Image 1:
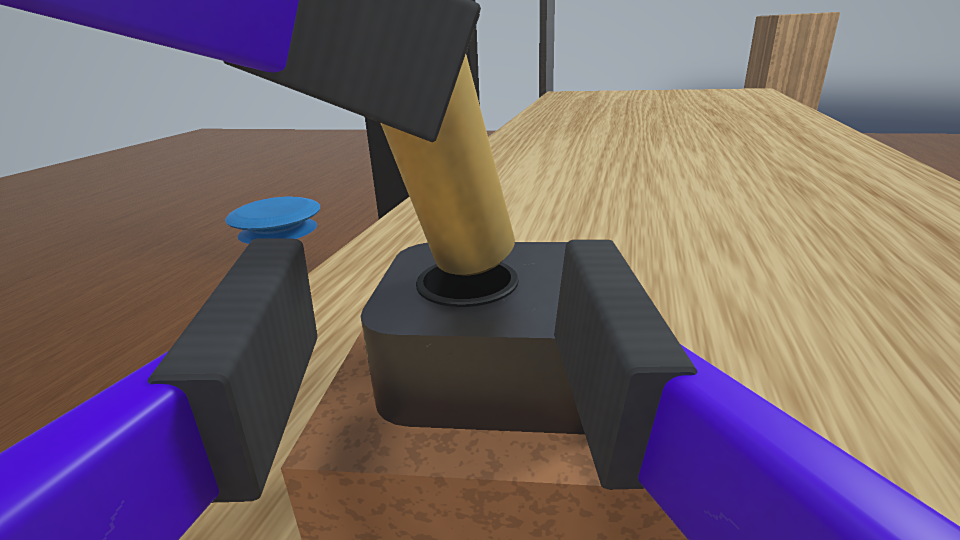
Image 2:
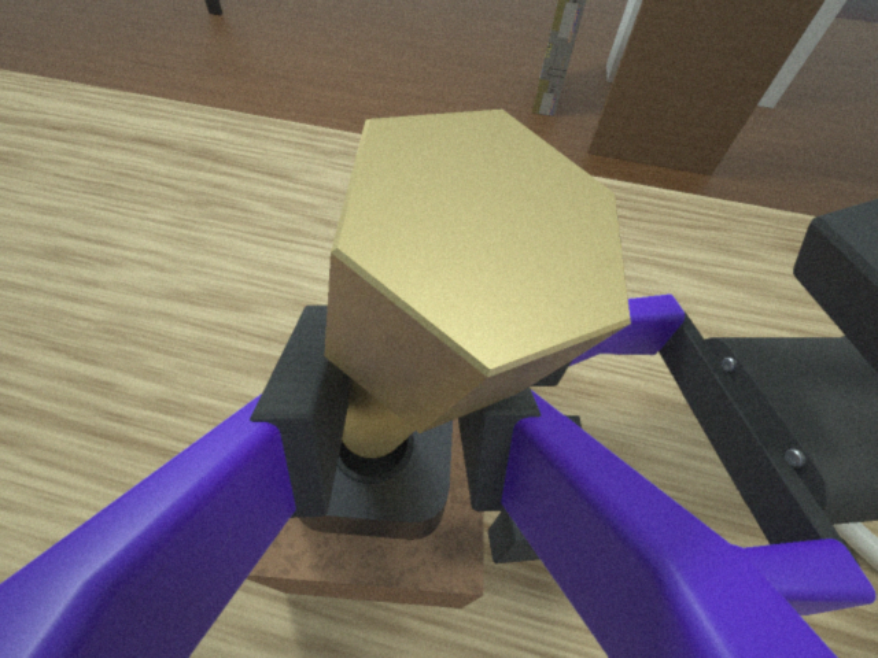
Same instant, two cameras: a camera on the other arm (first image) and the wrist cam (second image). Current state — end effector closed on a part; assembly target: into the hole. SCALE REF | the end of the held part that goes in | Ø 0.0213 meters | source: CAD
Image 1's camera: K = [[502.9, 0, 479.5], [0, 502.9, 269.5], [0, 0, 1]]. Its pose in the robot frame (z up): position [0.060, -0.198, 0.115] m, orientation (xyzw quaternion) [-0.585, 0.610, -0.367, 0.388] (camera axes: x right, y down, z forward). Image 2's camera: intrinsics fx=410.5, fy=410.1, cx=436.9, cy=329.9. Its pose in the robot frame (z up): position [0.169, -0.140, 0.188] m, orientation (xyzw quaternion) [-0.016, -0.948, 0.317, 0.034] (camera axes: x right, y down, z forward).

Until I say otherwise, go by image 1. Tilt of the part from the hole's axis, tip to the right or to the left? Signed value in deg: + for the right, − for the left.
13
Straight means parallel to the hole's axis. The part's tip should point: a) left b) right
a
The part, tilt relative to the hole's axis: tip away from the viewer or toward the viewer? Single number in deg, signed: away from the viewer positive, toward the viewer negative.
11
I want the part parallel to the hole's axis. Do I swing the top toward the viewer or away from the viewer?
Away
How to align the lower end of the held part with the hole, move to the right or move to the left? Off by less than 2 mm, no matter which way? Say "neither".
Left
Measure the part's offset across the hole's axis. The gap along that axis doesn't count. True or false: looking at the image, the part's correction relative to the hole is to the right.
False
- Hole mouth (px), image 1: (467, 277)
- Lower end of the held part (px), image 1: (476, 253)
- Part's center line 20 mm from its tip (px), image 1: (454, 187)
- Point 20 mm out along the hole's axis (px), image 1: (462, 205)
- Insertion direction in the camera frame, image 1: [0.04, 0.90, 0.43]
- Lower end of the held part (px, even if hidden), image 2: (372, 424)
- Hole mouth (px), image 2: (373, 441)
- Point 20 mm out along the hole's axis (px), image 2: (368, 414)
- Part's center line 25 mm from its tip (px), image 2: (383, 406)
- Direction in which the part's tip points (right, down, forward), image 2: [-0.26, 0.40, 0.88]
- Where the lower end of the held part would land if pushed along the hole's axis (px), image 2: (373, 433)
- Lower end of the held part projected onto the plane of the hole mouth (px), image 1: (477, 277)
